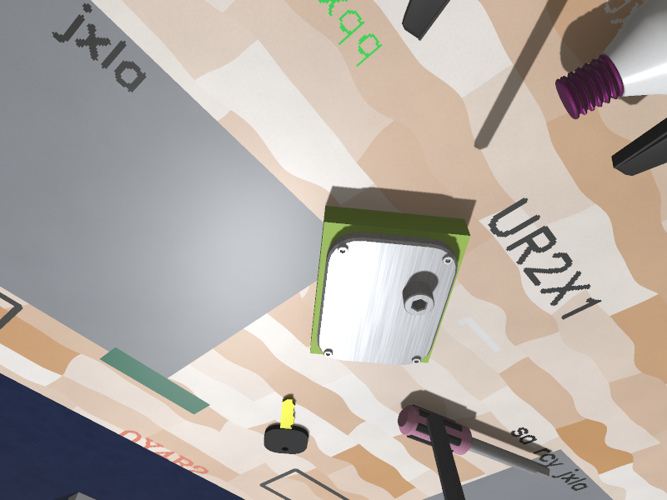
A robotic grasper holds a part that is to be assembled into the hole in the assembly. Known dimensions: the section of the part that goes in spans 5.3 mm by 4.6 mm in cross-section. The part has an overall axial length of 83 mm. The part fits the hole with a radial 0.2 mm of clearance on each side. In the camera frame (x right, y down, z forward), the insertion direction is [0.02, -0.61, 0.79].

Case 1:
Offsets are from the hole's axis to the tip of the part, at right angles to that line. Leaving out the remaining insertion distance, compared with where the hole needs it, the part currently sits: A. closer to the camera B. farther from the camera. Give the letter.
B
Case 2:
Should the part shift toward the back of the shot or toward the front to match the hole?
Toward the front
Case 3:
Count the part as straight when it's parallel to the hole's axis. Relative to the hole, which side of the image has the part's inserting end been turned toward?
Left
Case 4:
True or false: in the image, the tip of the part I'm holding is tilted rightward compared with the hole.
False
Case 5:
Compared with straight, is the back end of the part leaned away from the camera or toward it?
Toward the camera
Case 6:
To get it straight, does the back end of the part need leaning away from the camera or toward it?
Away from the camera
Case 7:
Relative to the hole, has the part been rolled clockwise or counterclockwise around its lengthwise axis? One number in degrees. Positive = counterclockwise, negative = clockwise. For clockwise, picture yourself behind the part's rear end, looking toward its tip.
5
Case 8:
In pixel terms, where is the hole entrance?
[419, 305]
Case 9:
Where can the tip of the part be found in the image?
[433, 418]
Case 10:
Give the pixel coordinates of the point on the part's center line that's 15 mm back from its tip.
[444, 458]
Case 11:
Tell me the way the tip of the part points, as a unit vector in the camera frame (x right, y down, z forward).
[-0.01, -0.45, 0.89]
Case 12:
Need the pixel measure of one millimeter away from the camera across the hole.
1.9
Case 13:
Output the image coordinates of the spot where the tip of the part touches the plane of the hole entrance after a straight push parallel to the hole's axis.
[415, 308]
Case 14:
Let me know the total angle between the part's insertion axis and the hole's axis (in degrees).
11 degrees
